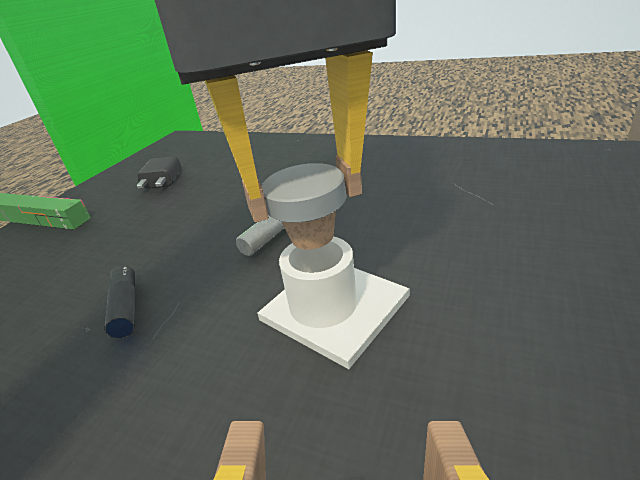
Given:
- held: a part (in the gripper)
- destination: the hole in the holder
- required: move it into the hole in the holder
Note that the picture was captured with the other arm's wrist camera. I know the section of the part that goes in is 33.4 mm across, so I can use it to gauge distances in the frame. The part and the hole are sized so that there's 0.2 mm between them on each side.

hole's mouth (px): [315, 255]
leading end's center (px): [312, 237]
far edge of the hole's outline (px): [313, 240]
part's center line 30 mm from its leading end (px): [304, 193]
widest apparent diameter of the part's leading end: 42 px
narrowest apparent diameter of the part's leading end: 22 px
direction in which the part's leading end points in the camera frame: [0.15, 0.83, 0.54]
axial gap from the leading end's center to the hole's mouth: 12.3 mm
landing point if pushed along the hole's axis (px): [315, 253]
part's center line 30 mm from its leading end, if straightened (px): [305, 193]

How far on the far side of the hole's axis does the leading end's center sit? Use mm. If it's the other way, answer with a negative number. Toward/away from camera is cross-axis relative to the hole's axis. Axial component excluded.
1.8

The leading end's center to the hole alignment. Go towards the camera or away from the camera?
towards

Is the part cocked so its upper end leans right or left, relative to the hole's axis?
left

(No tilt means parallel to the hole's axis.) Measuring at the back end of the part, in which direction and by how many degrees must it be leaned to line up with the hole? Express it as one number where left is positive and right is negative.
-2°

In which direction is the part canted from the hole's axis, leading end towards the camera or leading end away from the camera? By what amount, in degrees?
towards, 1°
